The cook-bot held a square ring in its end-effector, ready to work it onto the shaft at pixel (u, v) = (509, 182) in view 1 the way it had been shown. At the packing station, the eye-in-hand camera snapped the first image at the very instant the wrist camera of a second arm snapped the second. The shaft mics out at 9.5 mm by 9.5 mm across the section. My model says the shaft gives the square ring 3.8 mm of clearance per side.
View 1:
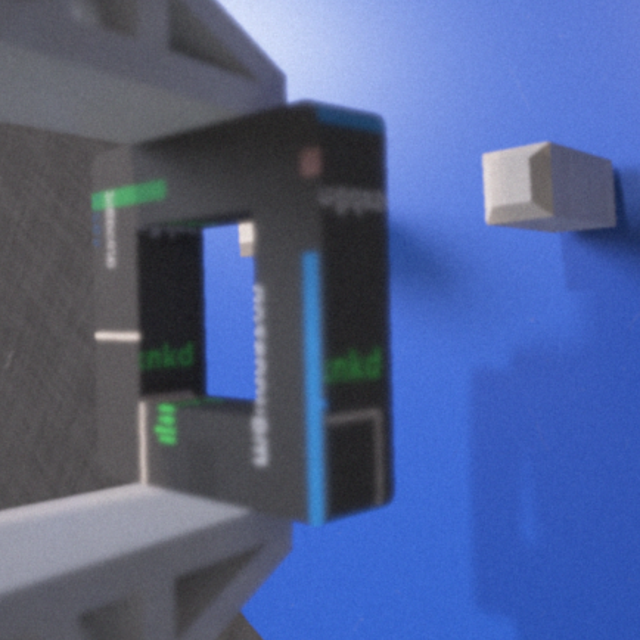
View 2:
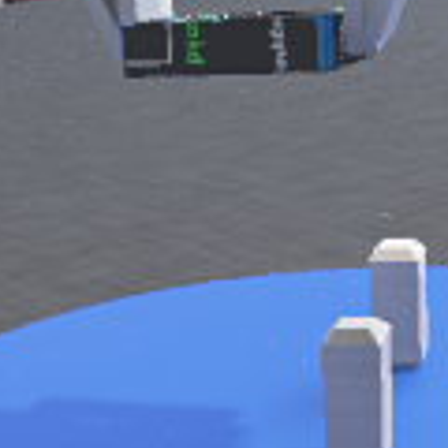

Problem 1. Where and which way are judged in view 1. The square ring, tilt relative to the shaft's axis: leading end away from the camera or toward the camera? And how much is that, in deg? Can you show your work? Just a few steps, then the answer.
Leading end at [260, 311]
10 mm back along its center line: [175, 314]
If it were straight, that would be at [180, 313]
The difference has a component of 5.7 px away from the camera
At about 7.58 px/mm, that's 5.7 / 7.58 = 0.8 mm
Its rear end leans asin(0.8 / 10) = 5° that way, so its leading end points toward the camera
So: 5 degrees toward
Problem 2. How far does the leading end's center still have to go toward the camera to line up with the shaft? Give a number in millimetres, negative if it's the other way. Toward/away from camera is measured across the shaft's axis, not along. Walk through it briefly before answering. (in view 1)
View 1: leading end at [260, 311], shaft at [509, 182]
View 2: leading end at [254, 66], shaft at [355, 323]
Let g be the gap along the axis, d the offset away from view 1's camera, and s the offset downward in view 1
s ≈ 16.3 mm
In view 1 it looks 19.9 mm out along the axis: 0.48 g + 0.87 d - 0.13 s = 19.9
In view 2 it looks 41.2 mm out along the axis: 0.95 g + 0.3 d + 0.11 s = 41.2
Solving: g = 40.6 mm, d = 2.9 mm
So: 2.9
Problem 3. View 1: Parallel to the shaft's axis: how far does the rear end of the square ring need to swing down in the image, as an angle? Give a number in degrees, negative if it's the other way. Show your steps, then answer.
Leading end at [260, 311]
10 mm back along its center line: [175, 314]
If it were straight, that would be at [180, 313]
The difference has a component of 2.2 px down in the image
At about 11.34 px/mm, that's 2.2 / 11.34 = 0.2 mm
Its rear end leans asin(0.2 / 10) = 1° that way, so its leading end points up in the image
So: -1
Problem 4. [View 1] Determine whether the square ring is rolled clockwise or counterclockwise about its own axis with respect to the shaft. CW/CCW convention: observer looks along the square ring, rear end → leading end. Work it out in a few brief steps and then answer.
Across its leading end, its midline runs from [256, 140] to [264, 482]
Matched to the shaft, that would run from [252, 141] to [269, 483]
So it's rolled about 2° clockwise
So: clockwise
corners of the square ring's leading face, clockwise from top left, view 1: [157, 163], [388, 110], [397, 509], [164, 461]
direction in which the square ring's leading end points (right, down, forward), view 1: [0.72, -0.02, 0.70]
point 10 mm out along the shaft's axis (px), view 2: [352, 263]
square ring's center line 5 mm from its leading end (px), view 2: [252, 35]
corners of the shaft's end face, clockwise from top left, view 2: [341, 317], [375, 318], [369, 329], [335, 328]
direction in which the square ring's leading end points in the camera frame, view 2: [0.06, 1.00, 0.07]
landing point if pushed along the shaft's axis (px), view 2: [268, 310]
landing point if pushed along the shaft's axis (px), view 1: [474, 306]
